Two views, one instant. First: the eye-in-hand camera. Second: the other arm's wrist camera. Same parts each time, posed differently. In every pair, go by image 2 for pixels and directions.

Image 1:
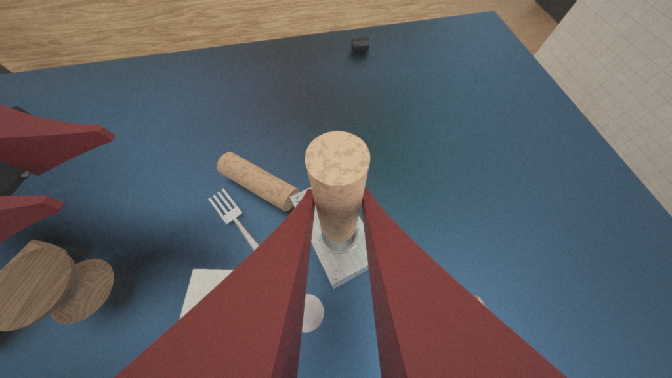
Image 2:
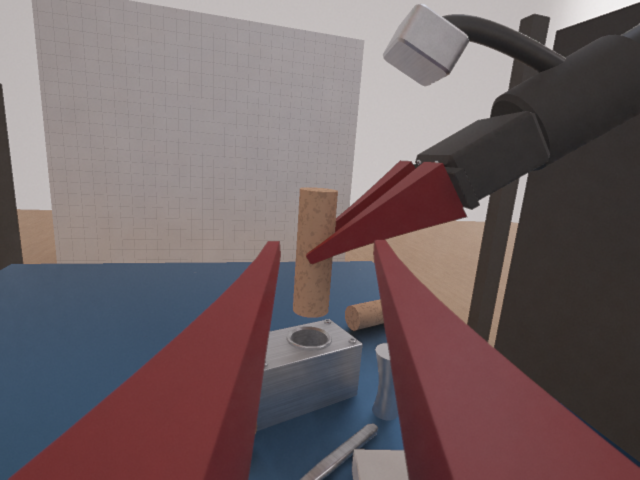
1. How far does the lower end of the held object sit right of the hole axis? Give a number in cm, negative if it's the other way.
0.0
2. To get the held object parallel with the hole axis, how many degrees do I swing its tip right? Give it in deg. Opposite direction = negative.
0
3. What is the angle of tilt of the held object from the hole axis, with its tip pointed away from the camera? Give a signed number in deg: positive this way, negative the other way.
0
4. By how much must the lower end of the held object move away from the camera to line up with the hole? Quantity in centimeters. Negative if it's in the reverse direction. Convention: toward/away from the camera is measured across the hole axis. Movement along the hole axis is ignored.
0.0
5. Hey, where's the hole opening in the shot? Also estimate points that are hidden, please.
(309, 336)

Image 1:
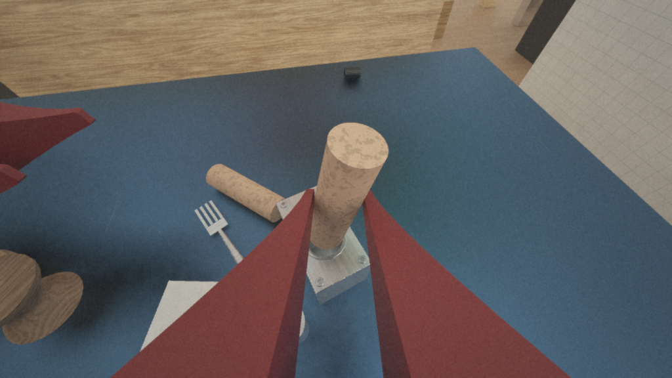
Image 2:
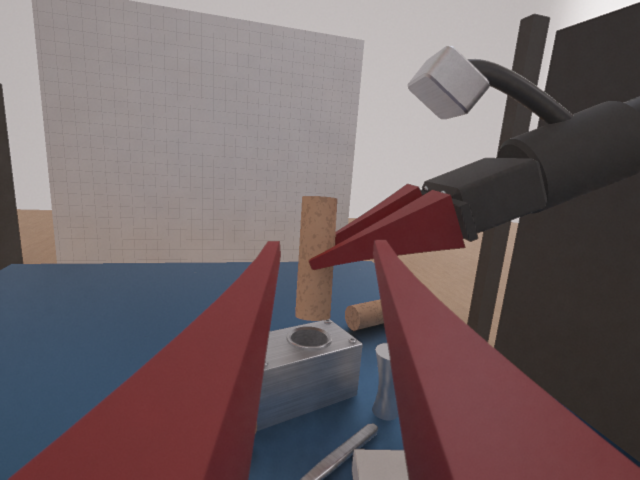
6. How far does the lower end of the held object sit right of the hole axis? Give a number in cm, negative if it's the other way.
0.1
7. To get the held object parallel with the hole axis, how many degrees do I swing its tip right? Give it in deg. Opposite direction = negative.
-1
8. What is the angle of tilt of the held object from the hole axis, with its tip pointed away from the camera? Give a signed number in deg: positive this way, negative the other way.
-11
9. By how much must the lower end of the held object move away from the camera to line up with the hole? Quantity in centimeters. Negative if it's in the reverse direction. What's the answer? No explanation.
-0.2
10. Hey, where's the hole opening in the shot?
(309, 336)

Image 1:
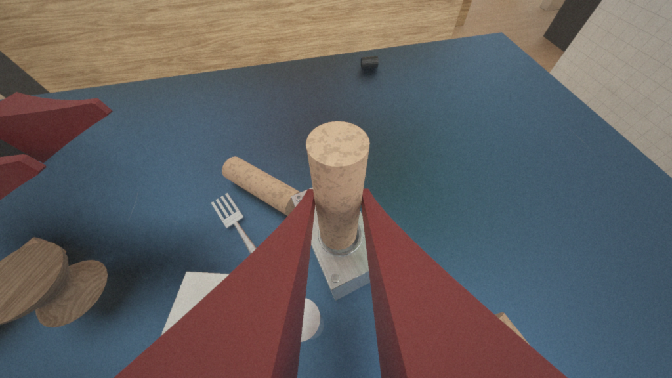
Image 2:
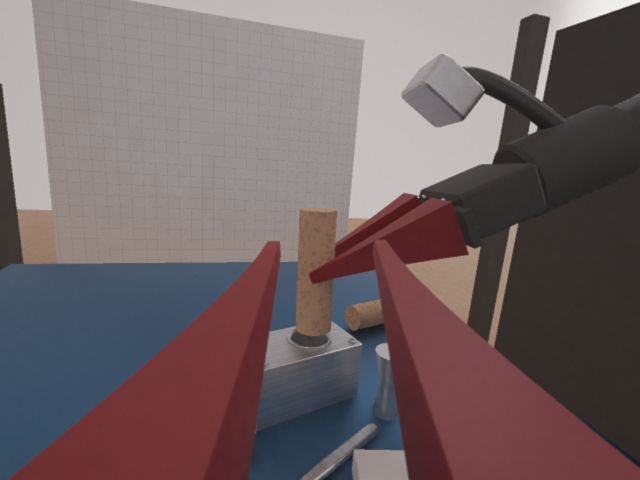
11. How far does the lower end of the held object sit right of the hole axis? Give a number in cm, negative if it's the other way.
0.2
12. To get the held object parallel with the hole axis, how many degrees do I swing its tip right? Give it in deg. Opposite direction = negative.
-2
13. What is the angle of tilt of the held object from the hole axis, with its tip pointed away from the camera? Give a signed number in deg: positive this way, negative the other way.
-2
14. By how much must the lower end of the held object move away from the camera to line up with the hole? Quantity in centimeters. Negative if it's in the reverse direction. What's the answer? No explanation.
0.1
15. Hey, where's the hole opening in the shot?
(309, 336)

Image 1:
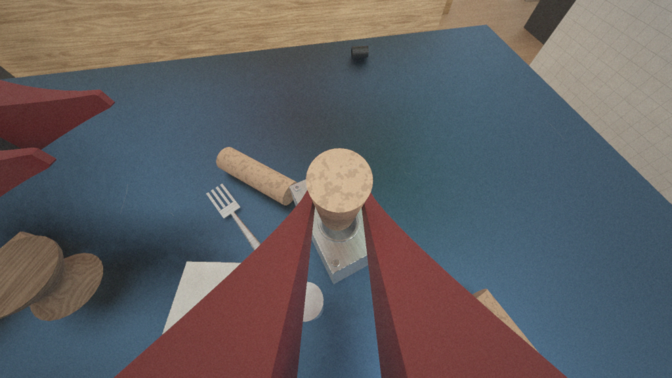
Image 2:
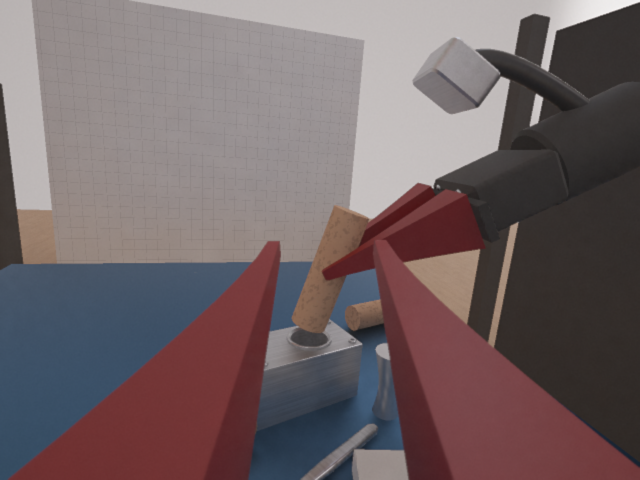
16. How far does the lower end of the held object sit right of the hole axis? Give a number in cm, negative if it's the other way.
-0.1
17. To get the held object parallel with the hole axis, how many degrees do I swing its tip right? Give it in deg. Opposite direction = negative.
16
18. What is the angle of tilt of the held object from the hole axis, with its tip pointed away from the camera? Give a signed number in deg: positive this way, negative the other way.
-2
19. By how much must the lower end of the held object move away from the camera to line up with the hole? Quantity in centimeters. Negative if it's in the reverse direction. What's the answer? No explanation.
0.1
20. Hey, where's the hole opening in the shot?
(309, 336)
